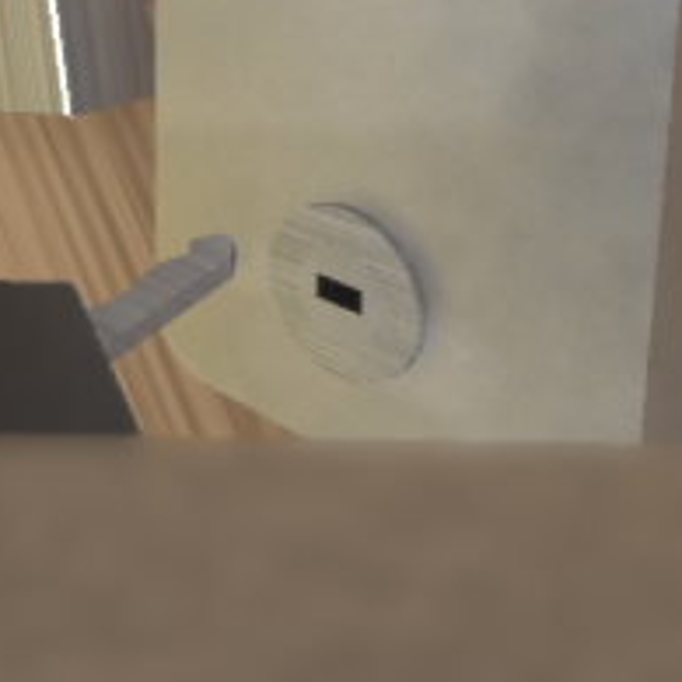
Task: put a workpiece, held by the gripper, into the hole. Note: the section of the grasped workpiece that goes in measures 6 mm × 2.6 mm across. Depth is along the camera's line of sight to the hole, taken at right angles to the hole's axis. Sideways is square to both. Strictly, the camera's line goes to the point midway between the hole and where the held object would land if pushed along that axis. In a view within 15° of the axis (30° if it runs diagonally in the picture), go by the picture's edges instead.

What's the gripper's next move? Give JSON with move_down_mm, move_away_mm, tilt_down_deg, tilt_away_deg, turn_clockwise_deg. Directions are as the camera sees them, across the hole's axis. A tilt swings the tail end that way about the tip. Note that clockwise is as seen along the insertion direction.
{"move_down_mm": 9.3, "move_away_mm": 4.7, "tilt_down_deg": -11, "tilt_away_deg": -8, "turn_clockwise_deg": -2}
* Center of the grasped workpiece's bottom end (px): [229, 244]
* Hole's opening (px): [338, 293]
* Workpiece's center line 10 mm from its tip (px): [165, 288]
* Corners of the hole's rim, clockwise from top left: [316, 272], [363, 291], [362, 316], [315, 296]
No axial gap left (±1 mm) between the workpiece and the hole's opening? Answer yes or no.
No
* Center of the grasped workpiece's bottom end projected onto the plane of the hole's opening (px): [331, 208]
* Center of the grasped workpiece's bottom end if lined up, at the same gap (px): [237, 336]
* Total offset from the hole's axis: 10.4 mm
